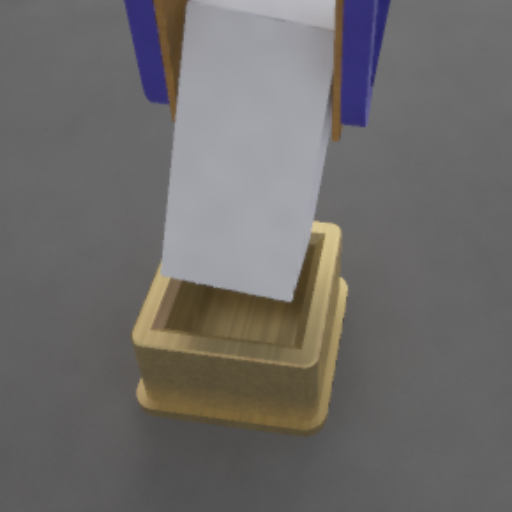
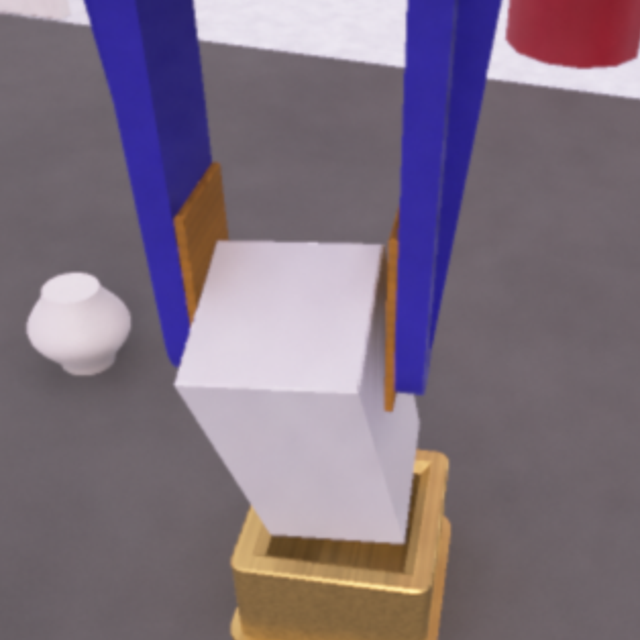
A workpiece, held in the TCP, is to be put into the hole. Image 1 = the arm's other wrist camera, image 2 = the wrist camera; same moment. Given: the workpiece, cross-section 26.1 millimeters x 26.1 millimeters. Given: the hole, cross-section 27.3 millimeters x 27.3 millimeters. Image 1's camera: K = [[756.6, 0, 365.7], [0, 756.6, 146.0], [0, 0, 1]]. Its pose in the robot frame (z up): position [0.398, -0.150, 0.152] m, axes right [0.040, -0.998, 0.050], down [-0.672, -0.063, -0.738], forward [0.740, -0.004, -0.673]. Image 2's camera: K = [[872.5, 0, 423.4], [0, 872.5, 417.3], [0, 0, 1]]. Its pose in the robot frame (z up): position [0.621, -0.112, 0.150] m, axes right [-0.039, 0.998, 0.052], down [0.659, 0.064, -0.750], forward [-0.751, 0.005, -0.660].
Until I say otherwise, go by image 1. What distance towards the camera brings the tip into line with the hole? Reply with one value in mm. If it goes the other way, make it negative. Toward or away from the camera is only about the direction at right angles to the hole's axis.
0
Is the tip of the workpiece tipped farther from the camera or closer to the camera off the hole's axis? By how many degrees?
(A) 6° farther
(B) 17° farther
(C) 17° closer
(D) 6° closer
C
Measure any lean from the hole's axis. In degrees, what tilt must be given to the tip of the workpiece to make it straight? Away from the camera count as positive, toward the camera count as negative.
+17°
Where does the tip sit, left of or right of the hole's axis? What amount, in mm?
0 mm
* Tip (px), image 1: (240, 255)
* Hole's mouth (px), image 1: (243, 278)
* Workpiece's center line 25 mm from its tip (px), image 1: (256, 149)
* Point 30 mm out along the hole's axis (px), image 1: (234, 181)
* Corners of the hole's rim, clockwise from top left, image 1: (199, 224), (315, 239), (293, 340), (162, 323)
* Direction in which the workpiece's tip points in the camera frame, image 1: [-0.19, 0.90, 0.39]
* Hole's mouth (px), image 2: (347, 505)
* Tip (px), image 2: (347, 478)
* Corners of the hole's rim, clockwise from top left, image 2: (296, 452), (421, 467), (404, 566), (264, 548)
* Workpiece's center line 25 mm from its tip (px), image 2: (323, 415)
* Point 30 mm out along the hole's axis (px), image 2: (345, 392)
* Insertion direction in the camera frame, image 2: [-0.05, 0.75, 0.66]
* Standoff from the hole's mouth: 8 mm
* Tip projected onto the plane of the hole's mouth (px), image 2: (347, 505)
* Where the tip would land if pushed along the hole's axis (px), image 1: (243, 279)
